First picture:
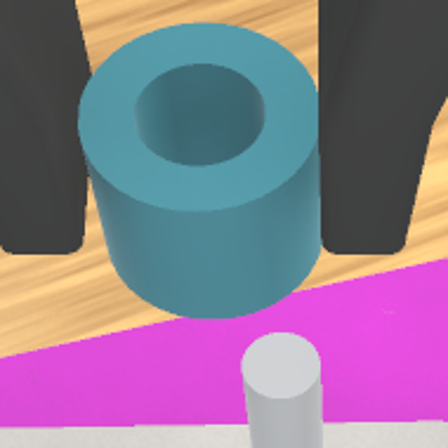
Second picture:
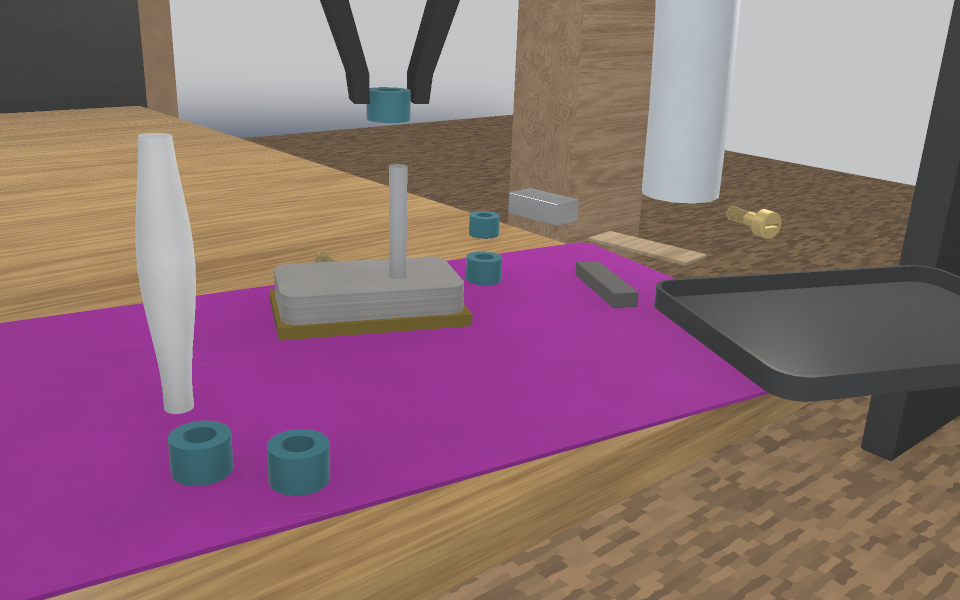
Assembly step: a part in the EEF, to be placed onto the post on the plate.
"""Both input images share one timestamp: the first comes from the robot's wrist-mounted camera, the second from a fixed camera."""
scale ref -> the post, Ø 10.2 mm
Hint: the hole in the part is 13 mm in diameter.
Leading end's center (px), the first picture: (215, 231)
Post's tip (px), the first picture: (281, 365)
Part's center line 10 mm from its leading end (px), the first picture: (206, 162)
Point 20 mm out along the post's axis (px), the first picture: (272, 257)
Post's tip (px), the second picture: (398, 165)
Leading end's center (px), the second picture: (388, 119)
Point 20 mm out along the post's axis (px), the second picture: (398, 130)
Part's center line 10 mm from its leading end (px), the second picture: (388, 101)
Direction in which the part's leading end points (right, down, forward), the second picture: [-0.04, 0.94, 0.34]
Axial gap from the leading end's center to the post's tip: 26.1 mm
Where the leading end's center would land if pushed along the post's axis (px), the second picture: (388, 166)
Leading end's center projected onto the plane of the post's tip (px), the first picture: (234, 376)

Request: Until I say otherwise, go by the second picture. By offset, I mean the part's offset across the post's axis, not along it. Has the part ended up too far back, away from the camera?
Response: No

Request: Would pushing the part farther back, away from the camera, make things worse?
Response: No

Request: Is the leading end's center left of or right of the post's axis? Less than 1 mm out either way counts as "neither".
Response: Left

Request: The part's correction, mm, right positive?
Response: 5.5 mm

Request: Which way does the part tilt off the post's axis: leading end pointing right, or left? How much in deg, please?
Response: 0°

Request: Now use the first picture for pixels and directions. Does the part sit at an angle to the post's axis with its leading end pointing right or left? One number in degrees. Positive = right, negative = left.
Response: 0

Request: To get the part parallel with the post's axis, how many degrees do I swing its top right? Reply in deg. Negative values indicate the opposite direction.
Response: 0

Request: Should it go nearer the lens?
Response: No

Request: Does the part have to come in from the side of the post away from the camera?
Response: No

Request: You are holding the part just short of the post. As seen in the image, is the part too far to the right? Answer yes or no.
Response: No

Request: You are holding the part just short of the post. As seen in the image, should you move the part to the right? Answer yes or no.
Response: Yes
